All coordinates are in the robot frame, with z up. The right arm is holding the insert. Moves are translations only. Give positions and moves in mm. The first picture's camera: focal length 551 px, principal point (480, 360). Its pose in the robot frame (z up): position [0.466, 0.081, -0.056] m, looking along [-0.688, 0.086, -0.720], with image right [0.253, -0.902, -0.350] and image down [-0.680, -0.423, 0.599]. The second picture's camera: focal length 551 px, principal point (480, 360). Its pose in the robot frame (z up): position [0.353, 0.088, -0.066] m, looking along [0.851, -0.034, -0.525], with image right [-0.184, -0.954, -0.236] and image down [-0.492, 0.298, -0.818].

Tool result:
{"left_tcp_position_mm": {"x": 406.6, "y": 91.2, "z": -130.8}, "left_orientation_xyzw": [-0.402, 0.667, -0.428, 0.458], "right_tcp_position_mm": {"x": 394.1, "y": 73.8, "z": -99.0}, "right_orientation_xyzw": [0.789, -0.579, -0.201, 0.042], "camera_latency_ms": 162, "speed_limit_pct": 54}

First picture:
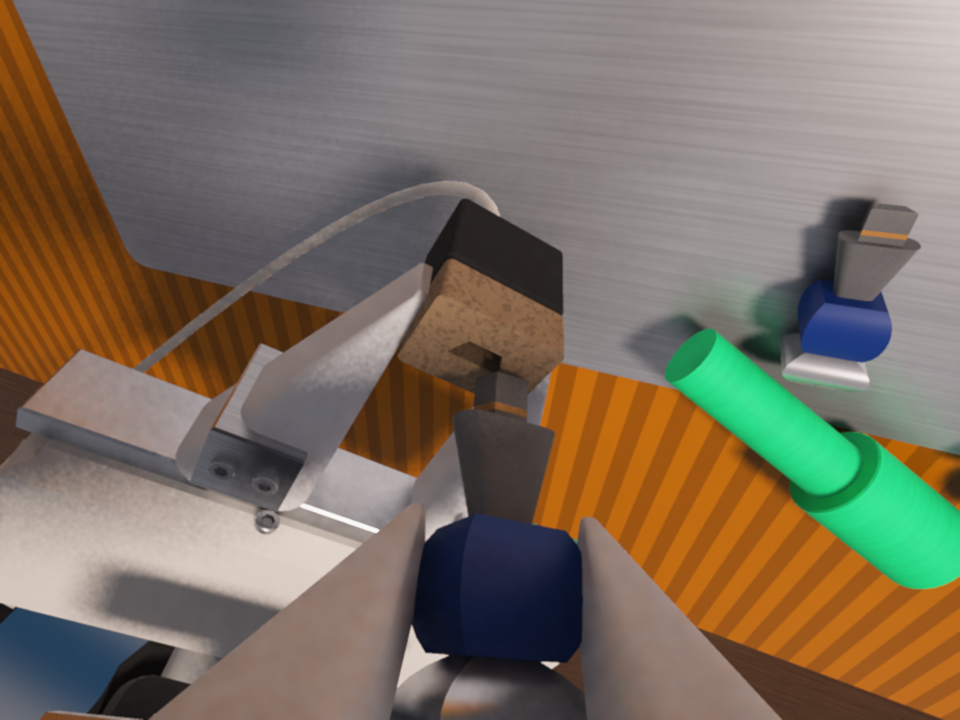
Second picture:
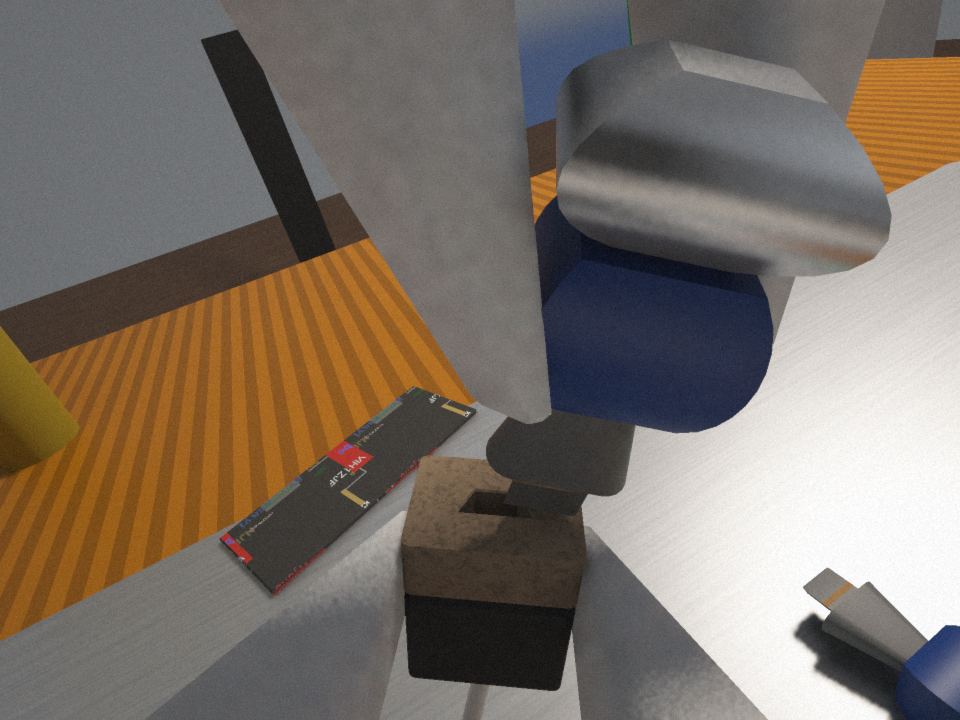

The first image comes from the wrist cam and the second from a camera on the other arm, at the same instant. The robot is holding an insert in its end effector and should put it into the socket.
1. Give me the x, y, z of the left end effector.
{"x": 406.6, "y": 91.2, "z": -130.8}
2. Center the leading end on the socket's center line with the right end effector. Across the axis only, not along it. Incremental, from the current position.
{"x": 1.7, "y": 5.0, "z": 1.5}
